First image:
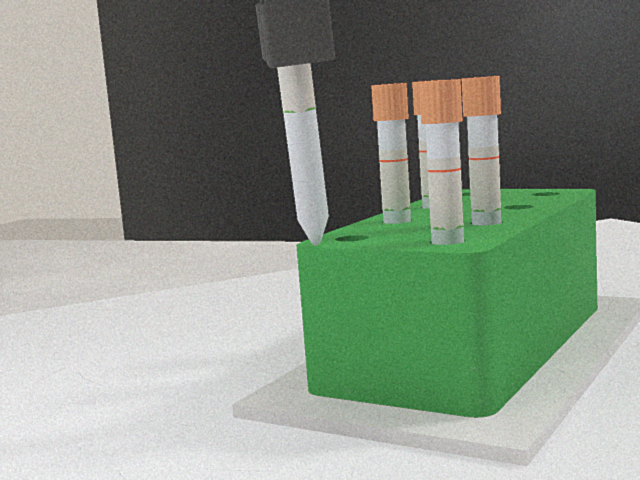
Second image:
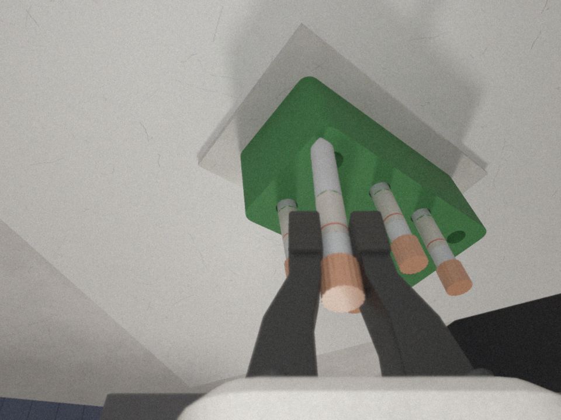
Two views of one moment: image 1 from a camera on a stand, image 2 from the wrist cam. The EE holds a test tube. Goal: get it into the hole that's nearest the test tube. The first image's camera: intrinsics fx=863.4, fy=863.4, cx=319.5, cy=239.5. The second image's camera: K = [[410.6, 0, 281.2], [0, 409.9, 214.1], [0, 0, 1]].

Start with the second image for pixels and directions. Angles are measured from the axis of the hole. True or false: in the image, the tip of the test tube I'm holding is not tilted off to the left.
True
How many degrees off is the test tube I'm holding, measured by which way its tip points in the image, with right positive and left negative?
6°
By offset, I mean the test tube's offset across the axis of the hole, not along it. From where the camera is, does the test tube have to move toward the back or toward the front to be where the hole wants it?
back
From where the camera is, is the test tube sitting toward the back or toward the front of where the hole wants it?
front
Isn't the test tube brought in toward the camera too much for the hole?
Yes
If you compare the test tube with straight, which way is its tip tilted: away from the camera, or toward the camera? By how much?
Away from the camera, 6 degrees
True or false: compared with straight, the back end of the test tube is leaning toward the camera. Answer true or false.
true
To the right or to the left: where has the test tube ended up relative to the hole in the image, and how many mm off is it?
To the left, 1.4 mm
